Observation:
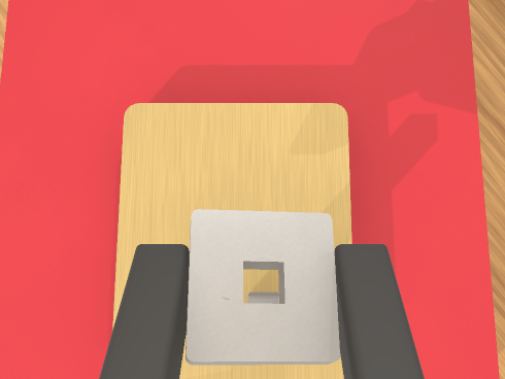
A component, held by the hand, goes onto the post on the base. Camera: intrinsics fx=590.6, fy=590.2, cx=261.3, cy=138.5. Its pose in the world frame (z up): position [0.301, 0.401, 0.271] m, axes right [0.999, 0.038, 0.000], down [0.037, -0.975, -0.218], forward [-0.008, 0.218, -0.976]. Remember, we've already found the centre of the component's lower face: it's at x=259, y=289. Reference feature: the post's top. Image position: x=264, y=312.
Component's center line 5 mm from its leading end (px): x=262, y=284
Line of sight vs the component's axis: 14.0°
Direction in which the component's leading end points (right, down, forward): [-0.14, 0.44, 0.89]
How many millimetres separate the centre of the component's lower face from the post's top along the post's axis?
Hard to tell when looking along the axis: probably 0 to 11 mm. A look from the side would help.
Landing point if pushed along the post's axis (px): x=259, y=288
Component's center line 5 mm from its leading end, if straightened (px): x=259, y=290
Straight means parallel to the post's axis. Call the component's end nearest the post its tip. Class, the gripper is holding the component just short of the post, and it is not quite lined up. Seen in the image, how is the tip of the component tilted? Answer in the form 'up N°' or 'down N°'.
down 13.4°
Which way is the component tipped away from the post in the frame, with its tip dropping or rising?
dropping
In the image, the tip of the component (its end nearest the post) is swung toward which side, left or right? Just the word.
left
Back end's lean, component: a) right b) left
a
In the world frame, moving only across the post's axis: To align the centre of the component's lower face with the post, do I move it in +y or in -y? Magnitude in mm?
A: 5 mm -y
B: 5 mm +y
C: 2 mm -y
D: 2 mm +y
A
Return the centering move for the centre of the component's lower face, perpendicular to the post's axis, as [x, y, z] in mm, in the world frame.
[1.3, -5.4, 0.0]
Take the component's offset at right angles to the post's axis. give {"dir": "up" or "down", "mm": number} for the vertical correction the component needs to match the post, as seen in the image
{"dir": "down", "mm": 5}
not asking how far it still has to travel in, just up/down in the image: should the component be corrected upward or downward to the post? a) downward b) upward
a
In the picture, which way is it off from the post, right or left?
left
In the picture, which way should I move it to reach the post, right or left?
right
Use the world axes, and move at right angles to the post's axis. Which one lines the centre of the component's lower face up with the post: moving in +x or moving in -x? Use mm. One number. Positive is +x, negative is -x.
1
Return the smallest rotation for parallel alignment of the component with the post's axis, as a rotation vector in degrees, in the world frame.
[14, -7, 0]
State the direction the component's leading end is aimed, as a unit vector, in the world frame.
[-0.13, -0.24, -0.96]
